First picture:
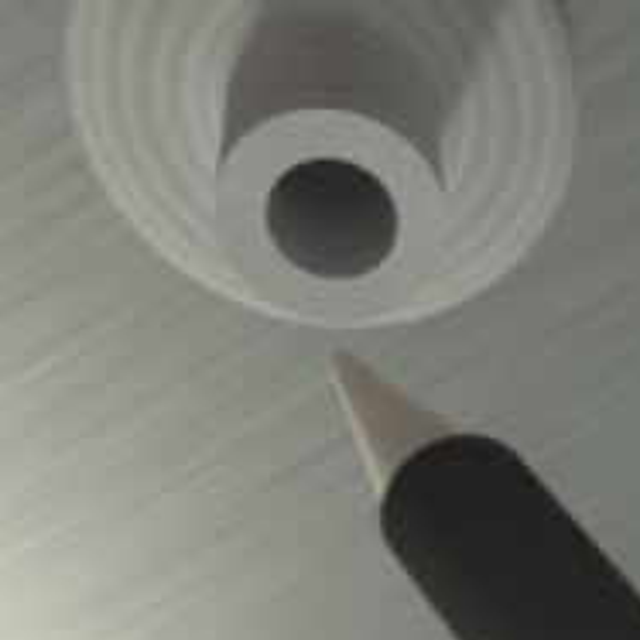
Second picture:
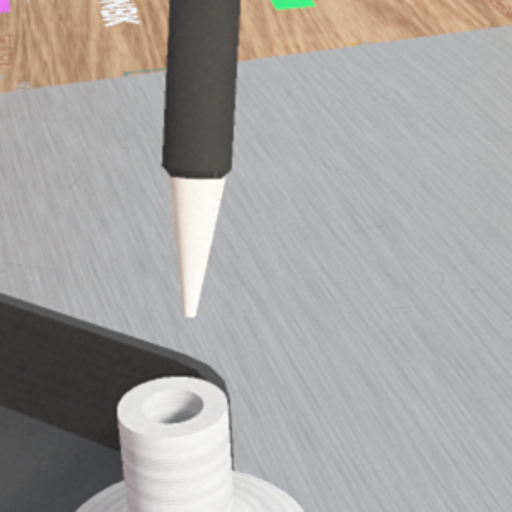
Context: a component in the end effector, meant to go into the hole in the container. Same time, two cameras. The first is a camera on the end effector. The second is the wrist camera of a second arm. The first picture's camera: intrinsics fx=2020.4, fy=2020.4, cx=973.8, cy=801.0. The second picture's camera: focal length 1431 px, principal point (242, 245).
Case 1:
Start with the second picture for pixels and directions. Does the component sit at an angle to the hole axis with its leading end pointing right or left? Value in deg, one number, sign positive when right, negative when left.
-7
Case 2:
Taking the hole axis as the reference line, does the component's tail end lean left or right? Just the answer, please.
right
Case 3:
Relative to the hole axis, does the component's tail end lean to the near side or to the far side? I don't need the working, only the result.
far side
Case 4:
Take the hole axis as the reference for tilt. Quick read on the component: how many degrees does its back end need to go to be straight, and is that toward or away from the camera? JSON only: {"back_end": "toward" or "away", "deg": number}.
{"back_end": "toward", "deg": 18}
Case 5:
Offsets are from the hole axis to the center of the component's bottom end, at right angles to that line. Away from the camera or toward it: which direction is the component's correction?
Away from the camera.
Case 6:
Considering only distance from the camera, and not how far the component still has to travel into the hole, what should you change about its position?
Move it farther from the camera
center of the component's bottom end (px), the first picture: (340, 361)
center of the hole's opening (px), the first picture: (332, 219)
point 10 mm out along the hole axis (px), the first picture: (332, 294)
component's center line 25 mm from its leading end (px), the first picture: (530, 596)
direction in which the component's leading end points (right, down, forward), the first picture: [-0.54, -0.56, 0.63]
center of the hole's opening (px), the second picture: (172, 406)
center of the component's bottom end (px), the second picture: (189, 315)
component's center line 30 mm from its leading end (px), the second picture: (203, 40)
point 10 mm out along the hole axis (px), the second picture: (166, 330)
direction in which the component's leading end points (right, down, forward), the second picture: [-0.06, 0.99, 0.15]
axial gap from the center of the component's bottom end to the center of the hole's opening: 12.1 mm
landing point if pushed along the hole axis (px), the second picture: (196, 408)
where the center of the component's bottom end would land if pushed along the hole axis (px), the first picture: (339, 266)
